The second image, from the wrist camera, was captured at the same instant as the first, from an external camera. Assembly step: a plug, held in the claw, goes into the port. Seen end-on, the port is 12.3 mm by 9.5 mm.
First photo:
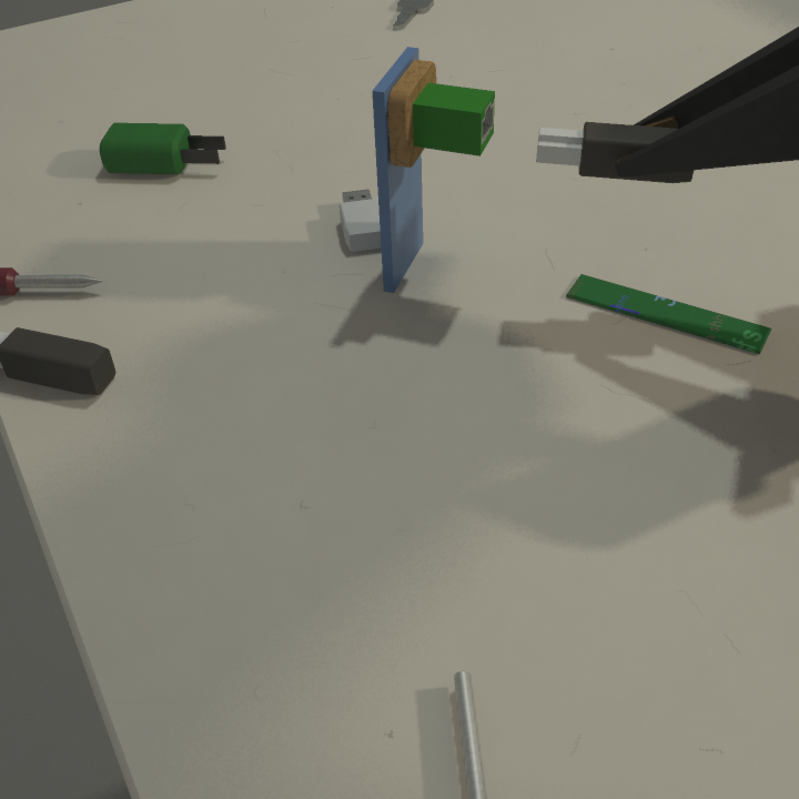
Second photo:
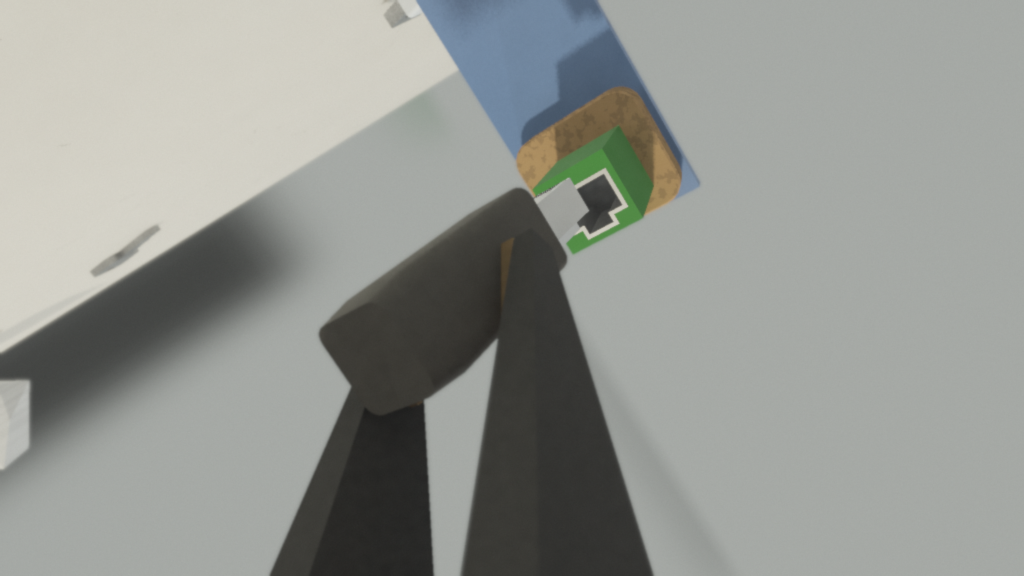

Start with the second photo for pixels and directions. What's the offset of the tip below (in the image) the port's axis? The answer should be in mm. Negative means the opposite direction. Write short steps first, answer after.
Tip at [554, 207], port at [586, 203]
Gap along the axis ≈ 18.1 mm
Pushed straight in, it lands at [573, 180]
Its miss has a component of 22.2 px toward the top of the picture
Scale that way ≈ 4.84 px/mm
Offset = 22.2 / 4.84 = 4.6 mm
Answer: -4.6

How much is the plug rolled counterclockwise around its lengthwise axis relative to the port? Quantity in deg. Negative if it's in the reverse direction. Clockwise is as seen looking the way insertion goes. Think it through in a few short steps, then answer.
Across its tip, its midline runs from [541, 185] to [566, 228]
Matched to the port, that would run from [541, 185] to [566, 228]
So it's rolled about 0°
Answer: 0

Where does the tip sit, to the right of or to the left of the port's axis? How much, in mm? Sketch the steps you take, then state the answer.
Tip at [554, 207], port at [586, 203]
Gap along the axis ≈ 18.1 mm
Pushed straight in, it lands at [573, 180]
Its miss has a component of 14.3 px left
Scale that way ≈ 4.95 px/mm
Offset = 14.3 / 4.95 = 2.9 mm
Answer: left, 2.9 mm

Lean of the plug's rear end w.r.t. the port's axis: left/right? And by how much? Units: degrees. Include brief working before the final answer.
Tip at [554, 207]
50 mm back along its center line: [388, 350]
If it were straight, that would be at [459, 336]
The difference has a component of 77.7 px left
At about 8.03 px/mm, that's 77.7 / 8.03 = 9.7 mm
Its rear end leans asin(9.7 / 50) = 11° that way, so its tip points right
Answer: left, 11°

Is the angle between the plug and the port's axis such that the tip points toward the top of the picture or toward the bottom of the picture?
up
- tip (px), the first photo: [537, 145]
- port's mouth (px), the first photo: [487, 123]
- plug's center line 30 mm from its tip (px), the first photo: [625, 152]
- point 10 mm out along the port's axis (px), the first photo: [515, 127]
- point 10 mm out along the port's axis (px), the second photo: [577, 219]
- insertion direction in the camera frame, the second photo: [0.27, -0.40, 0.88]
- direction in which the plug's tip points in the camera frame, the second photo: [0.45, -0.44, 0.78]
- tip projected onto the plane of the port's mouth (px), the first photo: [487, 138]
